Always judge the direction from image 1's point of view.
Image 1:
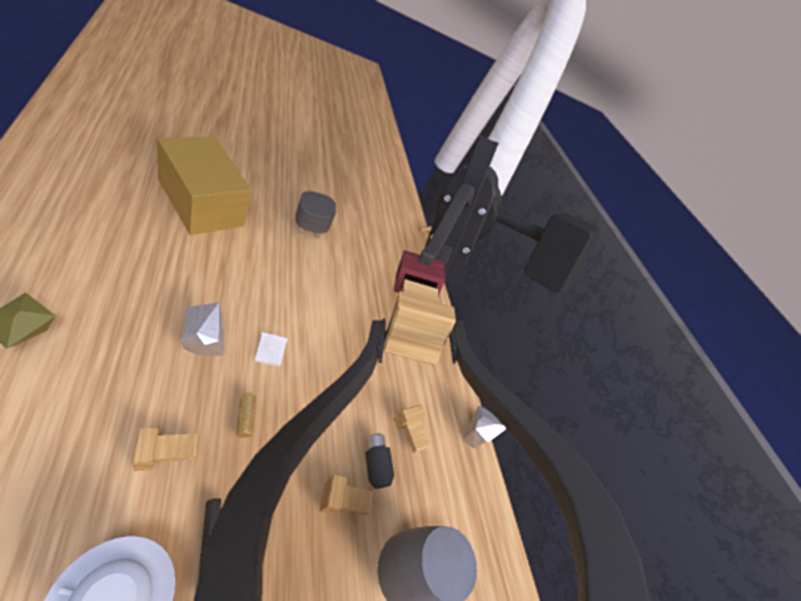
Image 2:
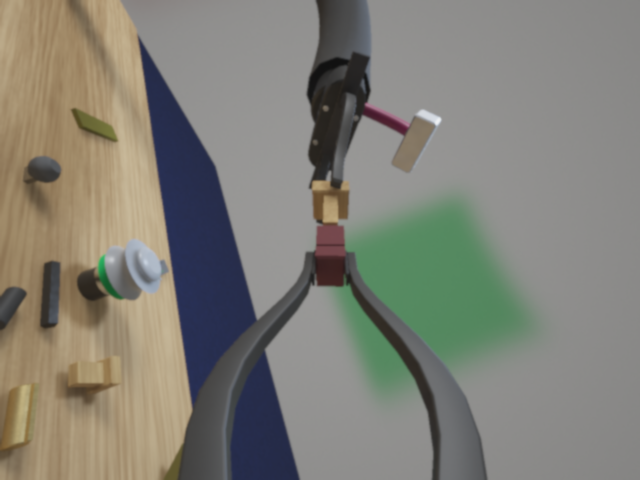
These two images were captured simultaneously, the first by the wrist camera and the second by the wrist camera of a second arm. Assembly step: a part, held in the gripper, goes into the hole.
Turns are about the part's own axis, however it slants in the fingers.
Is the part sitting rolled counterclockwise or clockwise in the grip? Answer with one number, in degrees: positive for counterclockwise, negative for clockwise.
-18
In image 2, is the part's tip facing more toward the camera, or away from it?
toward
